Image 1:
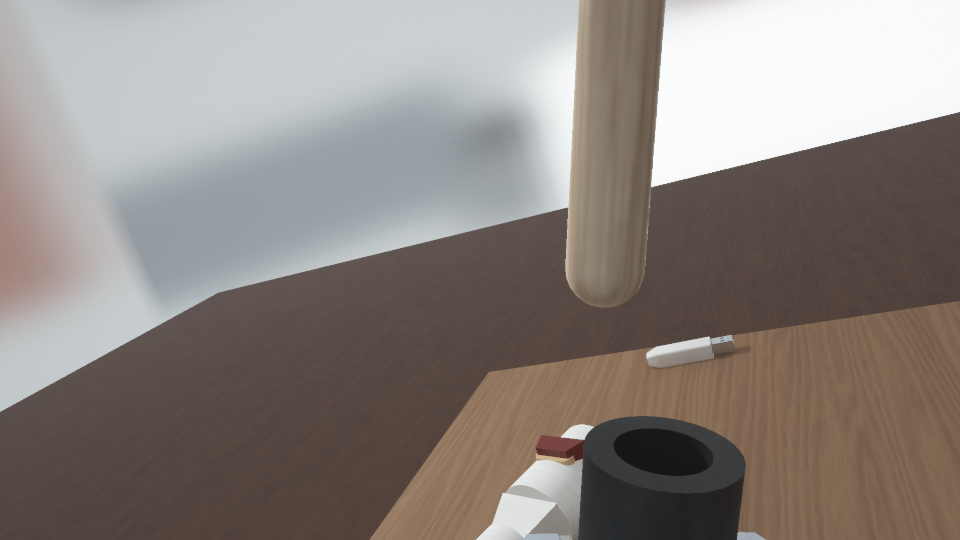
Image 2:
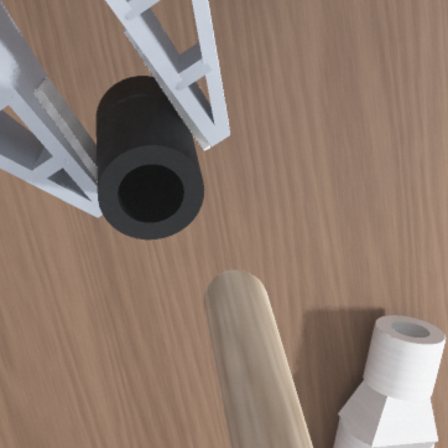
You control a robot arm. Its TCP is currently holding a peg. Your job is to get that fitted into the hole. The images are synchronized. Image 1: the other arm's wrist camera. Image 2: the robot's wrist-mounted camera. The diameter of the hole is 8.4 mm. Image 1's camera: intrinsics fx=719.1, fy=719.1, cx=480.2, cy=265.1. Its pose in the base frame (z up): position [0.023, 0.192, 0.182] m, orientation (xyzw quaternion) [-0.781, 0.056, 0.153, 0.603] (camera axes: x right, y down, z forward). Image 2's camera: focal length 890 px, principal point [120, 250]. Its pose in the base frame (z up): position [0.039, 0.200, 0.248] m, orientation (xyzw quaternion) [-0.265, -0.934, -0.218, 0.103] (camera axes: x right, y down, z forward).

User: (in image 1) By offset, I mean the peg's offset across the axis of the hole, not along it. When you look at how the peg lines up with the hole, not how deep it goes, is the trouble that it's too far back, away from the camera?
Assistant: Yes

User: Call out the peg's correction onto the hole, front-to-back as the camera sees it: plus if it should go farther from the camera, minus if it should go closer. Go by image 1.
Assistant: -10.0 mm
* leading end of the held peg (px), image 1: [602, 305]
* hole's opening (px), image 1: [662, 450]
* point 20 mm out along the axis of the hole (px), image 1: [683, 221]
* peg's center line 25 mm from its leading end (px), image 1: [619, 38]
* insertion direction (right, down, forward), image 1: [-0.02, 0.97, 0.24]
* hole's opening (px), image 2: [150, 194]
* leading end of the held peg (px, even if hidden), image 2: [231, 284]
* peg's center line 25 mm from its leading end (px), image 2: [266, 429]
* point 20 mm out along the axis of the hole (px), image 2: [162, 284]
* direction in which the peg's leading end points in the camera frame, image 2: [-0.03, -0.53, 0.85]
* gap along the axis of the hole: 9.6 mm
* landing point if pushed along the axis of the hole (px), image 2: [221, 242]
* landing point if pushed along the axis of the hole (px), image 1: [596, 396]
